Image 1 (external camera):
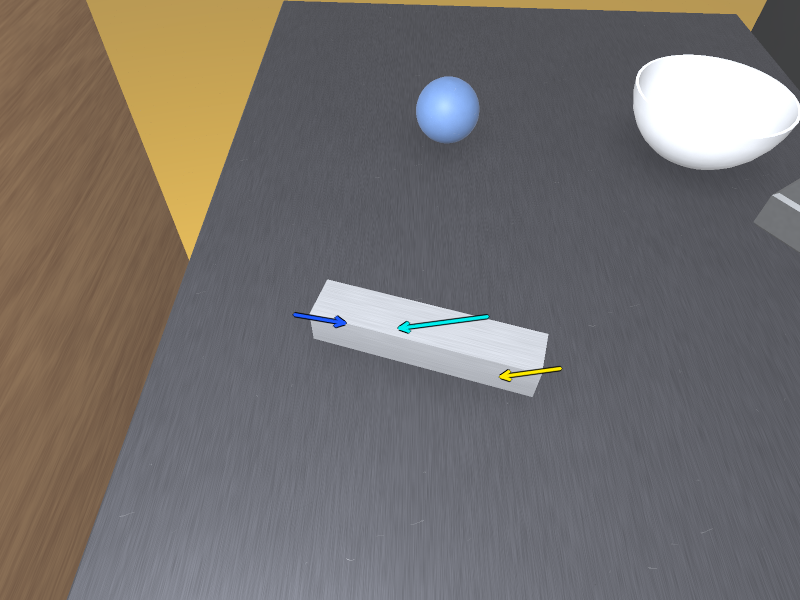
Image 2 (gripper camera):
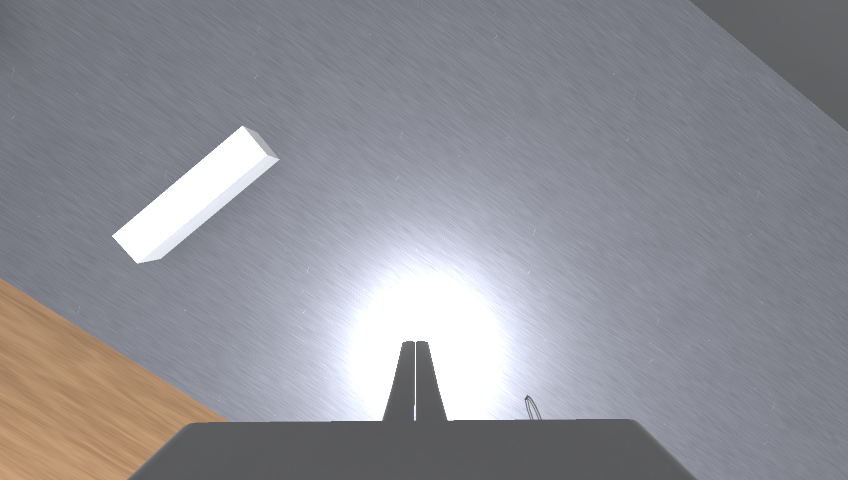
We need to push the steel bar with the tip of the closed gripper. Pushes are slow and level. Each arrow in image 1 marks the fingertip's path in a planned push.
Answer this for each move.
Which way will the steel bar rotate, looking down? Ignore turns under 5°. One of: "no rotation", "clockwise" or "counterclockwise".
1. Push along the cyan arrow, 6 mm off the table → counterclockwise
